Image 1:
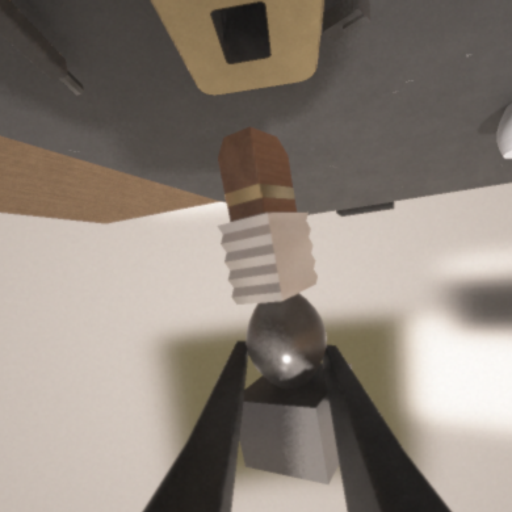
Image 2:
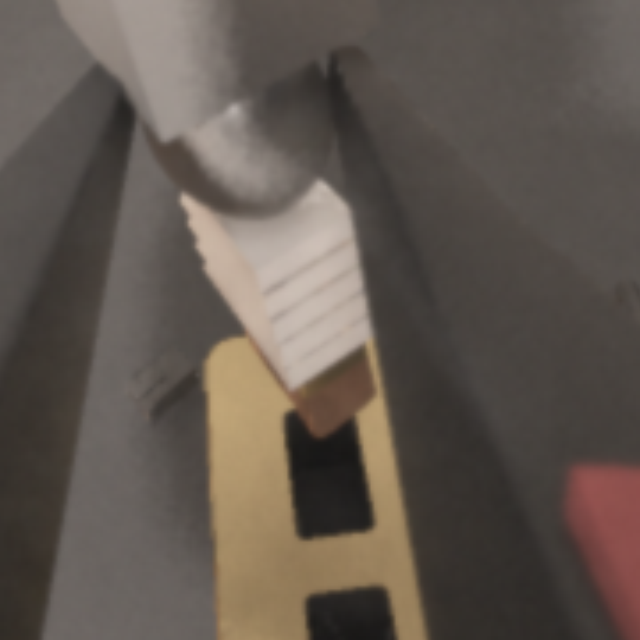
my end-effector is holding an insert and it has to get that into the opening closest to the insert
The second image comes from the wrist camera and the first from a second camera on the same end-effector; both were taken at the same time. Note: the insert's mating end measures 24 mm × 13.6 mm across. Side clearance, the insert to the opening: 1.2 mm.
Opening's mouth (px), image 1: x=243, y=36
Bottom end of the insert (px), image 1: x=251, y=137
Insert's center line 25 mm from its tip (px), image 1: x=265, y=215
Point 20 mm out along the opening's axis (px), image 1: x=250, y=105
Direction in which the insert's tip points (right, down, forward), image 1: [-0.18, -0.96, -0.21]
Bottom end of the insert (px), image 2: x=316, y=385
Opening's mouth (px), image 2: x=326, y=467
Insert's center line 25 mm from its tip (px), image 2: x=291, y=299
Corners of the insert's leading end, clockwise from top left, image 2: x=269, y=366, x=312, y=338, x=366, y=406, x=320, y=439
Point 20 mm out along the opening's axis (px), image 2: x=317, y=414
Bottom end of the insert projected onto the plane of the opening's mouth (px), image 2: x=330, y=466
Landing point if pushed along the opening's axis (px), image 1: x=241, y=37
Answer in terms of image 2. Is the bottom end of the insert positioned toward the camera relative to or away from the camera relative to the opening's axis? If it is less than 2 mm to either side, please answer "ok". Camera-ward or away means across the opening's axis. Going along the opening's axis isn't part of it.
ok
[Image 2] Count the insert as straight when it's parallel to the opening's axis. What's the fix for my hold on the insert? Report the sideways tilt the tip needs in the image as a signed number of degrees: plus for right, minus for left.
-4°
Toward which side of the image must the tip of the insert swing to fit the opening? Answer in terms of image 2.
Left
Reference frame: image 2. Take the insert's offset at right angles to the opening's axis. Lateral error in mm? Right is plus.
0.8 mm
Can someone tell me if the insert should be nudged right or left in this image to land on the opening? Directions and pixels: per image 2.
It should be nudged left.
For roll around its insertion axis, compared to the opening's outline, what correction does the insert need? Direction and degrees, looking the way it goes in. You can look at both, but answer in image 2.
Clockwise 26°
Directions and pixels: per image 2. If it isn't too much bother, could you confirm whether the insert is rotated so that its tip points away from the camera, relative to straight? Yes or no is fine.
No
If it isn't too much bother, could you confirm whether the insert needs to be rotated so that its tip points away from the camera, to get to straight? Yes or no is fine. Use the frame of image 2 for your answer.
Yes
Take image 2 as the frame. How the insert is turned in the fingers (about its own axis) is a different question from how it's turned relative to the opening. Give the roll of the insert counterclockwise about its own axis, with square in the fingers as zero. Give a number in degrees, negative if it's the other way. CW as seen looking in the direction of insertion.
+29
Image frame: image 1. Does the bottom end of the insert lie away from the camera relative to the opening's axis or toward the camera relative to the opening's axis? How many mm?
Away, 0.1 mm
